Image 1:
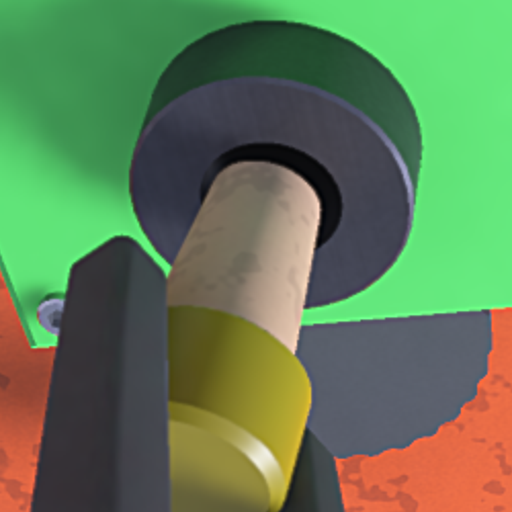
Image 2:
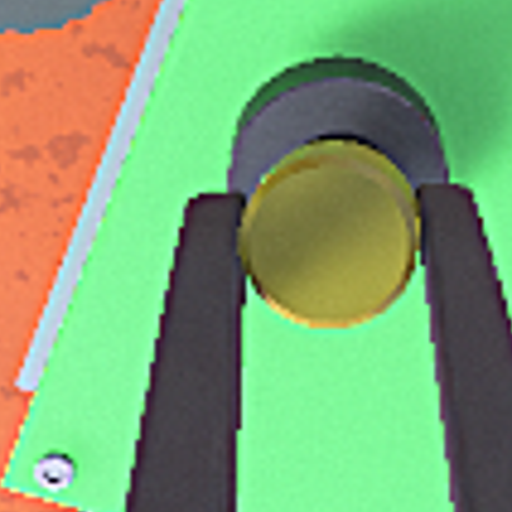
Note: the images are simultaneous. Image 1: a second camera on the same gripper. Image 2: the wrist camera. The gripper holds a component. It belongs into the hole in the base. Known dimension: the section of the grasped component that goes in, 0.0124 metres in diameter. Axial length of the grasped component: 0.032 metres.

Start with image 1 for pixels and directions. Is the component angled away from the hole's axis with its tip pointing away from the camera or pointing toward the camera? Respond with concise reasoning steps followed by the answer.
If it were straight, the component would be seen about 37° from end-on
It's seen about 46° from end-on
Its back end leans 46 - 37 = 9° away from the camera, so its tip points toward the camera
=> toward
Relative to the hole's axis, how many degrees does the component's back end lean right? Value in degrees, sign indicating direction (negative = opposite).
-4
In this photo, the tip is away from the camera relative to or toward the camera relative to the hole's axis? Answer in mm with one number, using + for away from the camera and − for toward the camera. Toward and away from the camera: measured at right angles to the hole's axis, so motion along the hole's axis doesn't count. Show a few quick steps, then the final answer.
Image 1: tip at (266, 202), hole at (271, 201)
Image 2: tip at (346, 188), hole at (339, 184)
Let g be the gap along the axis, d the offset away from image 1's camera, and s the offset to the right in image 1
s ≈ -0.5 mm
In image 1 it looks 0.1 mm out along the axis: 0.6 g + 0.8 d = 0.1
In image 2 it looks 0.5 mm out along the axis: 0.33 g - 0.7 d + 0.63 s = 0.5
Solving: g = 1.1 mm, d = -0.7 mm
=> -0.7
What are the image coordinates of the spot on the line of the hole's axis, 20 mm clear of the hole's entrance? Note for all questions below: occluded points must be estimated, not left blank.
(239, 343)
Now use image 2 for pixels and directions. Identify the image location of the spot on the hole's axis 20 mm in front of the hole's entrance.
(343, 247)
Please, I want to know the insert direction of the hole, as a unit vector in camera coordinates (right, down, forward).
[-0.17, -0.35, 0.92]
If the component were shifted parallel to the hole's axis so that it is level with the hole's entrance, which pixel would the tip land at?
(345, 185)
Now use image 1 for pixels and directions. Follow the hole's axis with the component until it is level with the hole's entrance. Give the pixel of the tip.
(267, 195)
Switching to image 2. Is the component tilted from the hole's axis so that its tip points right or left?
right
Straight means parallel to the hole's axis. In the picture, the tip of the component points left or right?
right
